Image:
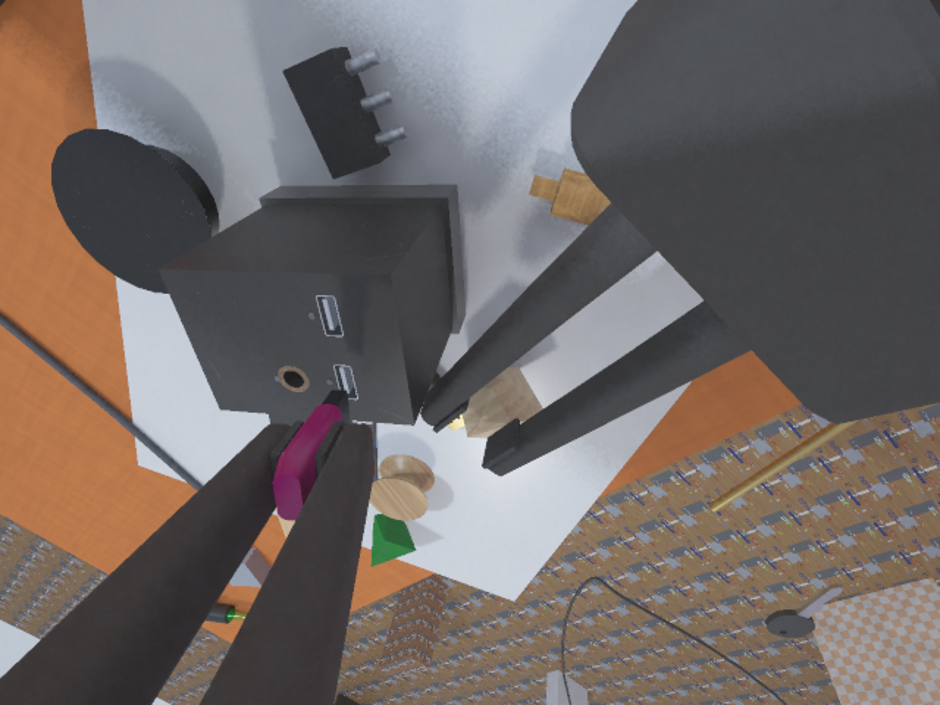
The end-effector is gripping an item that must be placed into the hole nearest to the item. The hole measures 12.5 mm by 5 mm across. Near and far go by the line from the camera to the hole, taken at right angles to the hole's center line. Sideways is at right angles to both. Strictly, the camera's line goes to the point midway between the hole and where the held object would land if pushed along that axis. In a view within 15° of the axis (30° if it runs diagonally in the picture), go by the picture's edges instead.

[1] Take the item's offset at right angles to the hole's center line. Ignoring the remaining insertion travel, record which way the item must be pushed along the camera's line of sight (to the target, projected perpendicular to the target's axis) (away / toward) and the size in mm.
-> Away, 2.9 mm

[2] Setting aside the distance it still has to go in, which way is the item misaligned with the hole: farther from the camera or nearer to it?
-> Nearer

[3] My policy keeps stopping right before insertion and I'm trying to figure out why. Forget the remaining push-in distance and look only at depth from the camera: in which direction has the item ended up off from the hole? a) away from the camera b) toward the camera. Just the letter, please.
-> b

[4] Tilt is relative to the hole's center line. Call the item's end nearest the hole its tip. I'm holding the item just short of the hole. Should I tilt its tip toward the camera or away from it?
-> Toward the camera.

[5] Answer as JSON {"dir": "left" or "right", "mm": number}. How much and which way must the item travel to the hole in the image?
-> {"dir": "left", "mm": 2.8}

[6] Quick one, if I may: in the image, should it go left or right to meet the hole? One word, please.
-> left
